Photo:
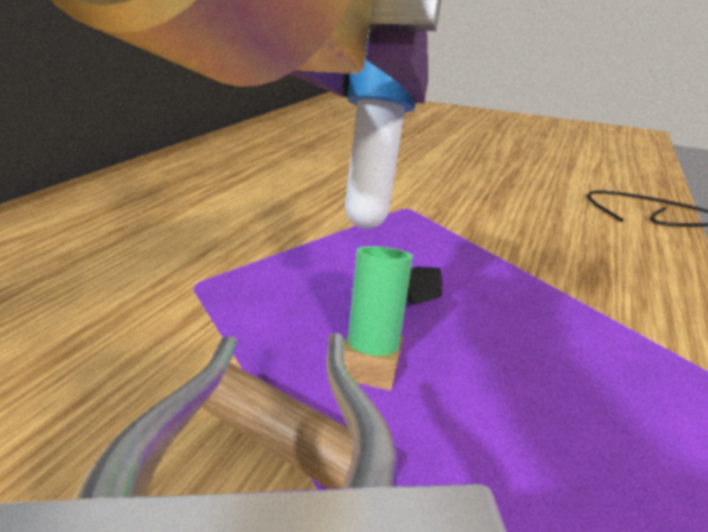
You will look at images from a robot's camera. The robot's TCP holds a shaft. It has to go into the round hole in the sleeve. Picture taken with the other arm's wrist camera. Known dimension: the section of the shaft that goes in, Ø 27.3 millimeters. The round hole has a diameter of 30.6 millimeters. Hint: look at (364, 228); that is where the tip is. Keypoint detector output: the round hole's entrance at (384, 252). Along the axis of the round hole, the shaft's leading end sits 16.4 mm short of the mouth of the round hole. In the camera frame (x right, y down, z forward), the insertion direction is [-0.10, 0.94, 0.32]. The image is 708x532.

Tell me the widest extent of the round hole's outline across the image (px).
46 px

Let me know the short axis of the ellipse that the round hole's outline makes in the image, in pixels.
10 px

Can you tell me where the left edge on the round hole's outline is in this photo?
(361, 250)

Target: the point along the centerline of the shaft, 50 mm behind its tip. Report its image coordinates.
(375, 143)

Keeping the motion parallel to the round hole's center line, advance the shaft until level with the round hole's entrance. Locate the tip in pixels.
(361, 253)

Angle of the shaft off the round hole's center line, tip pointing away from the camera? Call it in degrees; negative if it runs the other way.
-3

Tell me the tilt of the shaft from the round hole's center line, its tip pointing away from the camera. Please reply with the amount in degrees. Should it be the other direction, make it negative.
-3

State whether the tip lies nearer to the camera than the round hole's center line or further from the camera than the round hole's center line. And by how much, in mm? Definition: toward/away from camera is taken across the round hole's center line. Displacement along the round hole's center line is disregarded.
Can't tell exactly from this view: somewhere between 22.0 mm nearer and 4.0 mm nearer. I'd look again from closer, or from another side.
